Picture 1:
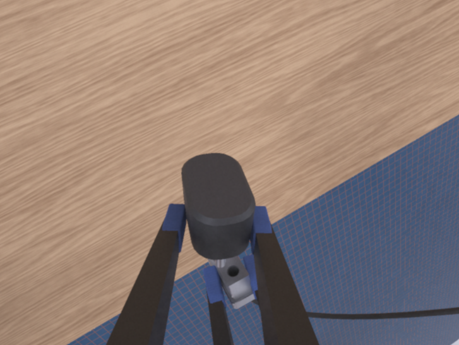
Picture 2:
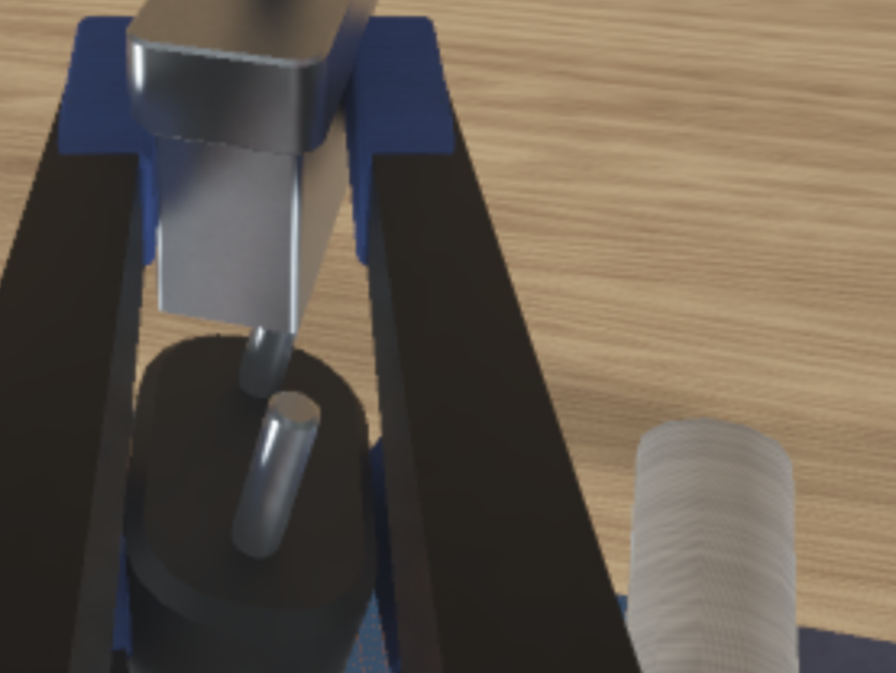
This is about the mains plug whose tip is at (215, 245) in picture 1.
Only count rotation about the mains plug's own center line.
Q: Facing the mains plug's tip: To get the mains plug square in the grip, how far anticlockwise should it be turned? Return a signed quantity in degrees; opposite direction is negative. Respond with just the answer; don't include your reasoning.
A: 14

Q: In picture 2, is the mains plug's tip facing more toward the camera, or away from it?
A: Toward

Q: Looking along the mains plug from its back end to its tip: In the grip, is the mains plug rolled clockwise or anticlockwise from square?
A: Anticlockwise

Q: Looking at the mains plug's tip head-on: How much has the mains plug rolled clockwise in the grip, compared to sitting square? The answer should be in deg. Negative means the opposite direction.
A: 14
